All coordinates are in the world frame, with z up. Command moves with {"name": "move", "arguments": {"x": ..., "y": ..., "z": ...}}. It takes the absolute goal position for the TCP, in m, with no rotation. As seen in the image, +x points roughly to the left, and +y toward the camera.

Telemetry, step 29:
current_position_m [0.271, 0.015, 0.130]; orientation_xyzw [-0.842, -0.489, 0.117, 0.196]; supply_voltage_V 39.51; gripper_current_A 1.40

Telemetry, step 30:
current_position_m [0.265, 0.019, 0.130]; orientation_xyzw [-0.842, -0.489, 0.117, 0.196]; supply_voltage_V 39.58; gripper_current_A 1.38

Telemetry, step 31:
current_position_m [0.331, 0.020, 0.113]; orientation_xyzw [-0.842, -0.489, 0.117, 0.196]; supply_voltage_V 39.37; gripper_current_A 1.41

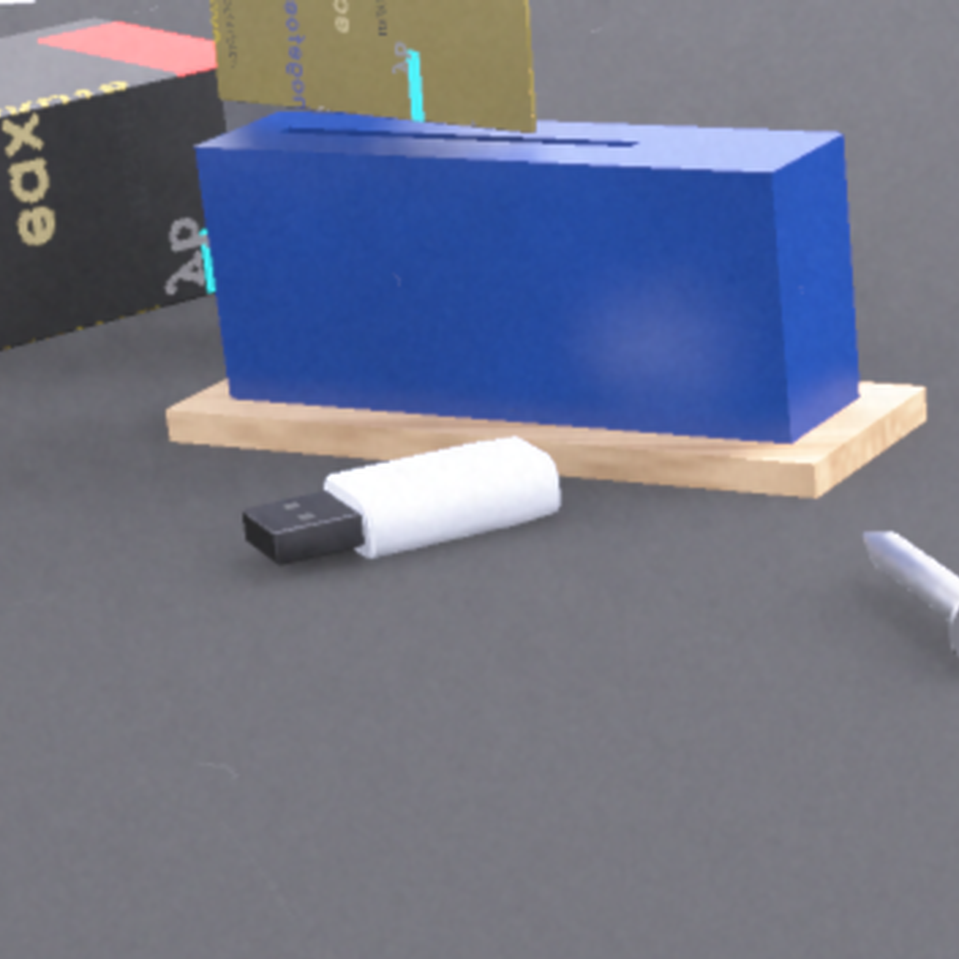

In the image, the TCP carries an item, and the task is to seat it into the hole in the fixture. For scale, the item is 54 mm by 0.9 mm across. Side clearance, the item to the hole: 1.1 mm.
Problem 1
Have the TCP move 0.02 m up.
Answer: {"name": "move", "arguments": {"x": 0.331, "y": 0.020, "z": 0.133}}
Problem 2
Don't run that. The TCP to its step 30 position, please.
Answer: {"name": "move", "arguments": {"x": 0.265, "y": 0.019, "z": 0.130}}
